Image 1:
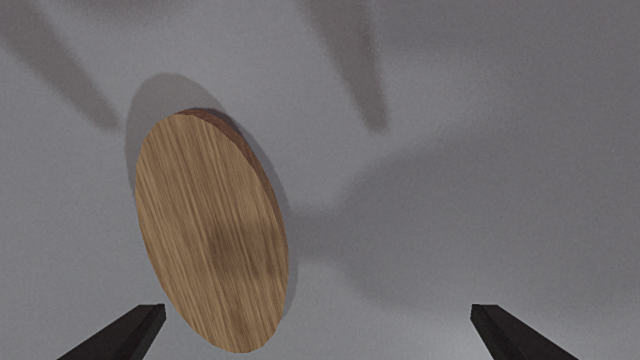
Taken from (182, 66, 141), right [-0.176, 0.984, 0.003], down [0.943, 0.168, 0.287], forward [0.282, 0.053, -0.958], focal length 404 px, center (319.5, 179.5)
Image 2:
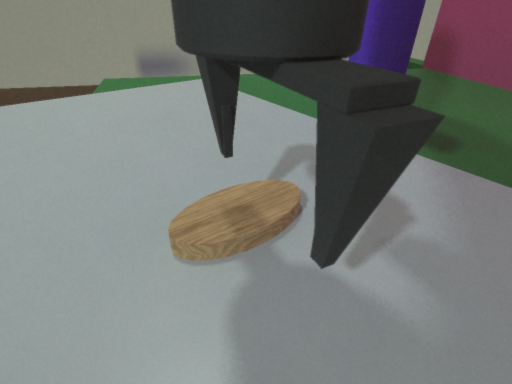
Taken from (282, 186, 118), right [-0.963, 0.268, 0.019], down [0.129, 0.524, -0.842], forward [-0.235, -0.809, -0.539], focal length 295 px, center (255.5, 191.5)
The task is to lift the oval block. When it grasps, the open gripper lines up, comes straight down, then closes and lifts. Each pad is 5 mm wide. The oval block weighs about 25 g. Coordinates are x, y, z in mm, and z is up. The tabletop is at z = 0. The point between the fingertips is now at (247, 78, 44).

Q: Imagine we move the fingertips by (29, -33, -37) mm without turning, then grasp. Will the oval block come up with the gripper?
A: Yes.
